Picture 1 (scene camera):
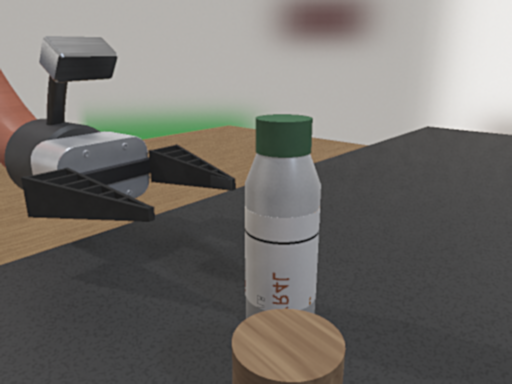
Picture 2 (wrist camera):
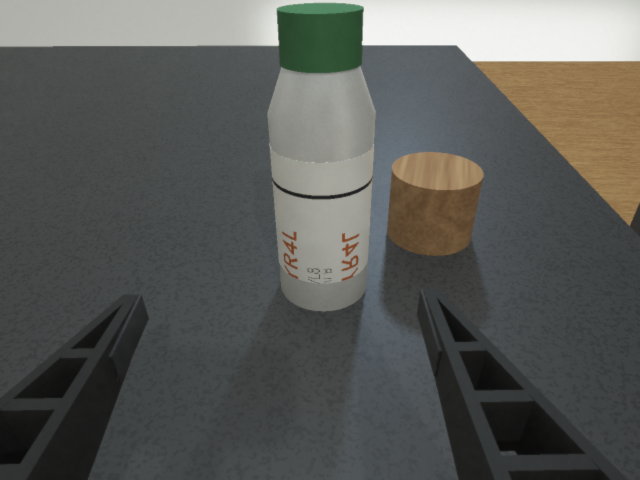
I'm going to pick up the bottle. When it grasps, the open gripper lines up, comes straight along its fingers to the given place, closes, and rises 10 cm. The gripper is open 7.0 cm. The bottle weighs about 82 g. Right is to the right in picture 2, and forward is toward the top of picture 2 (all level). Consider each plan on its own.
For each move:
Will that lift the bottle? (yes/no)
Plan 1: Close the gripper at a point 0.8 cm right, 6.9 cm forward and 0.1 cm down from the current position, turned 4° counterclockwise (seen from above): yes
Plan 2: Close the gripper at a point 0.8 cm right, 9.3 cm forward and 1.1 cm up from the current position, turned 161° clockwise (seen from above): no
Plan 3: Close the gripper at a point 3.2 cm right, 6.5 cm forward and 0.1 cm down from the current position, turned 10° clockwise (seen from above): no
